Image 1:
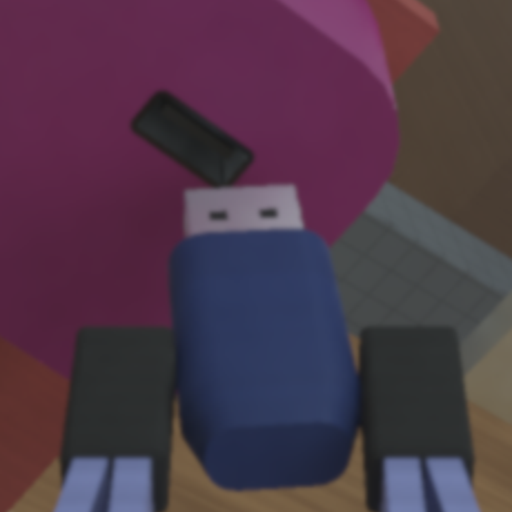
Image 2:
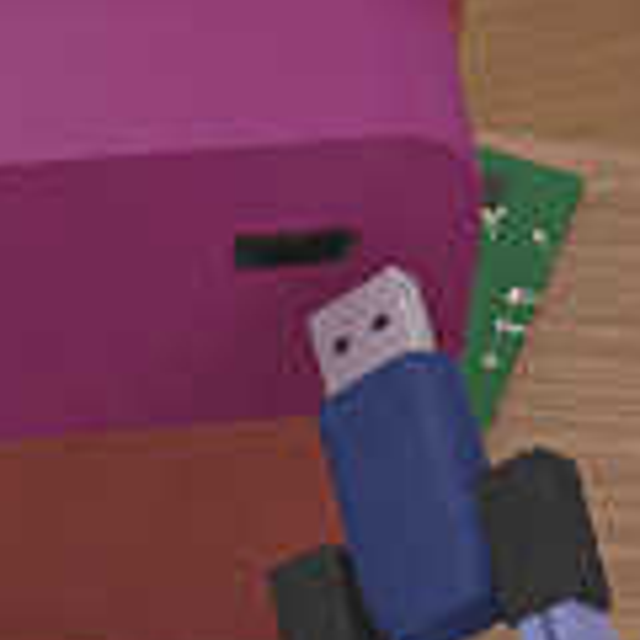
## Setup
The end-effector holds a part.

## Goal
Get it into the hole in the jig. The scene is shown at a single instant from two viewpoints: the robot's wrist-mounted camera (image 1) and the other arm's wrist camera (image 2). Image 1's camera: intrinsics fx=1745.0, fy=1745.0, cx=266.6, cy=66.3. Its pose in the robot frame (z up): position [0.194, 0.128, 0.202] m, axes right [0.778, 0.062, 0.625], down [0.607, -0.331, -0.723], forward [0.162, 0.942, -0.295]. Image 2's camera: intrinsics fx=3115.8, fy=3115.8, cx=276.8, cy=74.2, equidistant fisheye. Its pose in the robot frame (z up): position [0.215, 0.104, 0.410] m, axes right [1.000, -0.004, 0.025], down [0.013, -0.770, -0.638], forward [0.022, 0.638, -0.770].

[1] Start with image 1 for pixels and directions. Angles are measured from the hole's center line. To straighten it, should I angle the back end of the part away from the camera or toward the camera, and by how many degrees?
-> Toward the camera, 4 degrees

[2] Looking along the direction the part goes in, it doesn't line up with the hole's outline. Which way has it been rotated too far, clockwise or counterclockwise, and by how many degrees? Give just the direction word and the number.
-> counterclockwise 39

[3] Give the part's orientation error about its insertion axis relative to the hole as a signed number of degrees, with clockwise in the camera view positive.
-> -39°

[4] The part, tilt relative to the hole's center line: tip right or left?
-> Left

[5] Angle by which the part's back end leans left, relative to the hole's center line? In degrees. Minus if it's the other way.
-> -4

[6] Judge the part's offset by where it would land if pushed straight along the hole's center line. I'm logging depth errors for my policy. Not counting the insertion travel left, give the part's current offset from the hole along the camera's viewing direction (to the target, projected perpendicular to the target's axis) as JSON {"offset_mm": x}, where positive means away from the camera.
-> {"offset_mm": 4.0}

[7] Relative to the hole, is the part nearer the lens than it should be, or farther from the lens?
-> Farther
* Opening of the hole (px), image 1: [192, 141]
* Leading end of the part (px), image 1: [239, 204]
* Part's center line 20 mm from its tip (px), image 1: [255, 311]
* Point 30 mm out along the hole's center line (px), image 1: [188, 278]
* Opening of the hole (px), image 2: [293, 249]
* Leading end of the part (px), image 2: [361, 298]
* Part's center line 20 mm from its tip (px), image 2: [403, 450]
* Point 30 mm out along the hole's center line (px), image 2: [327, 478]
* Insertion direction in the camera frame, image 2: [-0.12, -0.77, 0.63]
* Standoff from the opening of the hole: 7.4 mm
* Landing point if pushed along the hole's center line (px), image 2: [352, 244]
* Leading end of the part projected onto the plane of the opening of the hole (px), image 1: [238, 173]
